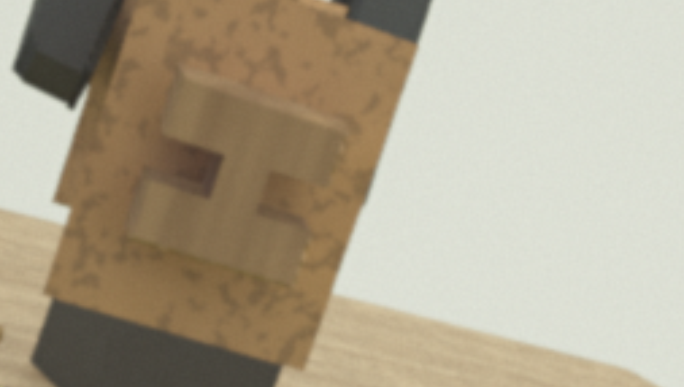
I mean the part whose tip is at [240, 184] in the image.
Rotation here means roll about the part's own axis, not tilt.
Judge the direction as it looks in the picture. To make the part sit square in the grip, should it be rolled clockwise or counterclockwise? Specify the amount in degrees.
9° clockwise
